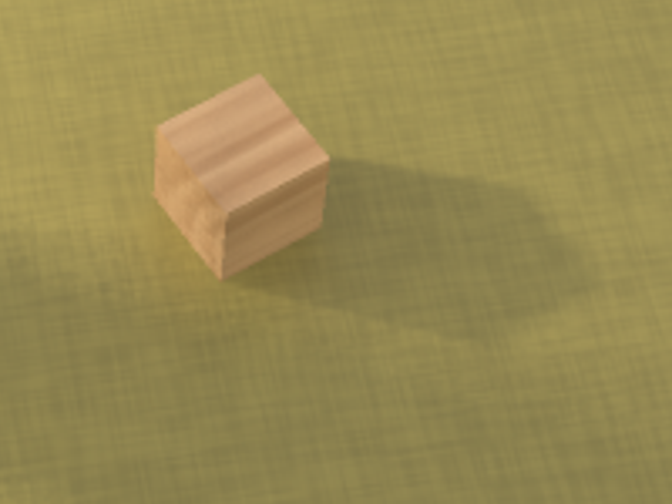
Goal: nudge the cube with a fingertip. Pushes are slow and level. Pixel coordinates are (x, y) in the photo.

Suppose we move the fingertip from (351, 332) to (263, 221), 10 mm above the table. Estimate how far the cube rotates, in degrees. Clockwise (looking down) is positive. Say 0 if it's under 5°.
0
